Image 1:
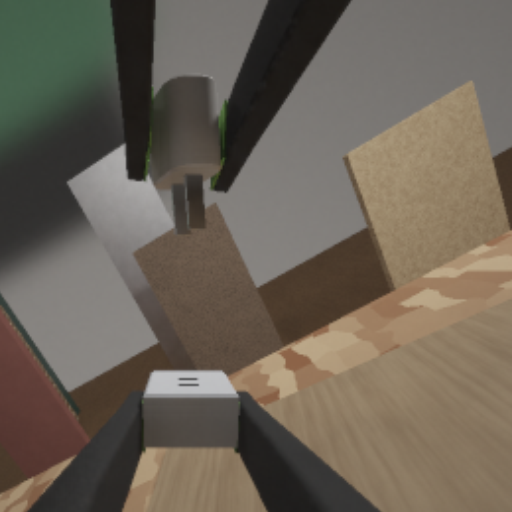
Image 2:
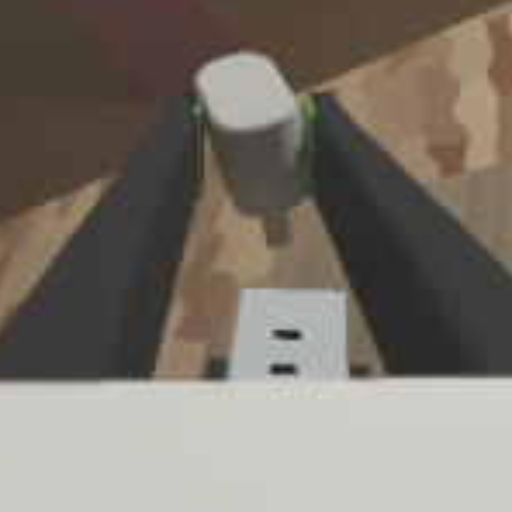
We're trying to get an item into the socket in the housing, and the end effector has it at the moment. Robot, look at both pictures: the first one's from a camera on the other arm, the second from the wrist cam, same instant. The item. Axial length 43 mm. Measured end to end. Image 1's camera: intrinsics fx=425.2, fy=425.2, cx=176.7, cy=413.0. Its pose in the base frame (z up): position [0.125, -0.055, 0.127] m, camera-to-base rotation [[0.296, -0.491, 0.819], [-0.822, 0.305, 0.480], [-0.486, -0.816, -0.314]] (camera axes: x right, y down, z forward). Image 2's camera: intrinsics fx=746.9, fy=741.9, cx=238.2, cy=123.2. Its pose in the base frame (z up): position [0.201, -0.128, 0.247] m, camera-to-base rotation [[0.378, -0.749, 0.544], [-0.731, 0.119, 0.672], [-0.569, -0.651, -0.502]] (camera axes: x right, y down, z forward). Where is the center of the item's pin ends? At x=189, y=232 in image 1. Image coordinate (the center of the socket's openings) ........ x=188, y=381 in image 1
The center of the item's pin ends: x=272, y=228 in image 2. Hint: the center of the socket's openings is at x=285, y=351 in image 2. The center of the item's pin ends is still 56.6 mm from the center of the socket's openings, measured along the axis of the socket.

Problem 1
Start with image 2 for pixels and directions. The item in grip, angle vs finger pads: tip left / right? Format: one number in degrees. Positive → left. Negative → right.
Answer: -10
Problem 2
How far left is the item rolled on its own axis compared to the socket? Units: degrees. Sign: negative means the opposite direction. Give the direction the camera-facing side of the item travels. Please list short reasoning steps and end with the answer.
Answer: Across its tip, its midline runs from x=260, y=232 to x=284, y=224
Matched to the socket, that would run from x=260, y=229 to x=284, y=228
So it's rolled about 22° right
=> -22
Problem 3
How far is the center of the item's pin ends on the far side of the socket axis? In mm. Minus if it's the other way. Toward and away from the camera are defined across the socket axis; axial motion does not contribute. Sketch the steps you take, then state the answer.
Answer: Image 2: tip at x=272, y=228, socket at x=285, y=351
Image 1: tip at x=189, y=232, socket at x=188, y=381
Let g be the gap along the axis, d the offset away from image 2's camera, and s the offset to the right in image 2
s ≈ -0.6 mm
In image 2 it looks 30.1 mm out along the axis: 0.6 g + 0.8 d = 30.1
In image 1 it looks 54.5 mm out along the axis: 0.98 g + 0.19 d + 0.03 s = 54.5
Solving: g = 56.6 mm, d = -4.8 mm
=> -4.8
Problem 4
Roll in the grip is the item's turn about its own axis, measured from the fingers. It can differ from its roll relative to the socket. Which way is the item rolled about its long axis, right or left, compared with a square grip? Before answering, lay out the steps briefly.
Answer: Across its tip, its midline runs from x=260, y=232 to x=284, y=224
Square in the fingers, that would run from x=260, y=230 to x=284, y=226
So it's rolled about 14° right
=> Right
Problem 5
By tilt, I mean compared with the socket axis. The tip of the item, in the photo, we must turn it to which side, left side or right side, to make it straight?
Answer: left
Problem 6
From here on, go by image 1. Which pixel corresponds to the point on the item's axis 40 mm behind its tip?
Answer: x=180, y=107
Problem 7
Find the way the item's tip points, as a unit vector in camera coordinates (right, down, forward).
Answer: [0.09, 0.96, 0.27]
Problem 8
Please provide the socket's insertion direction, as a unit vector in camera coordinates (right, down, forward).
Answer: [0.00, 0.96, 0.27]
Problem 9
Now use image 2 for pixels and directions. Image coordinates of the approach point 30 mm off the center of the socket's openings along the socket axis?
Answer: x=279, y=284
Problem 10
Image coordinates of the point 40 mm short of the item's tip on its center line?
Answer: x=244, y=100
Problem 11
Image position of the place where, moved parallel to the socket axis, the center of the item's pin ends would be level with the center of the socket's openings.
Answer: x=284, y=365
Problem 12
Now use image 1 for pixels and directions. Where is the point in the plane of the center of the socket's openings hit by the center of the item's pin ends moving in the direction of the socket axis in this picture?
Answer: x=188, y=384
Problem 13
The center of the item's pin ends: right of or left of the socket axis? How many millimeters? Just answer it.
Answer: Right, 0.2 mm
